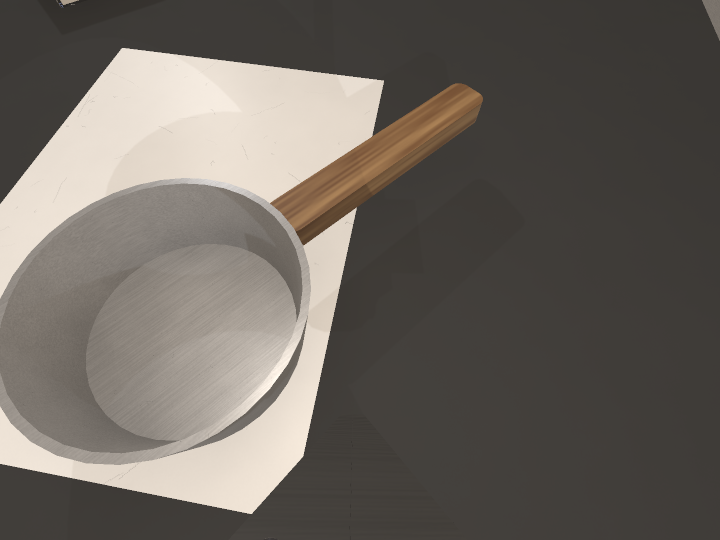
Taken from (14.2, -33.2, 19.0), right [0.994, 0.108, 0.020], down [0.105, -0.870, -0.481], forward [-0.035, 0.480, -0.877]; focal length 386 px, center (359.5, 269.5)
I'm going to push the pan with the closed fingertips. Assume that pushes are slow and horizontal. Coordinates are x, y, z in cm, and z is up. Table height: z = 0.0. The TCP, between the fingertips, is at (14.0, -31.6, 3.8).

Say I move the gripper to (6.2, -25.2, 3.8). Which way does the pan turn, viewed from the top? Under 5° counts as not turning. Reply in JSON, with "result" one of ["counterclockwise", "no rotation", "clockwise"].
{"result": "counterclockwise"}

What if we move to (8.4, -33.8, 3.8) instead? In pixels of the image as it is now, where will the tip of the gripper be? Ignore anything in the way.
(183, 481)

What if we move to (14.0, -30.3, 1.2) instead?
(355, 407)

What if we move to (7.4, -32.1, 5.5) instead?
(149, 418)
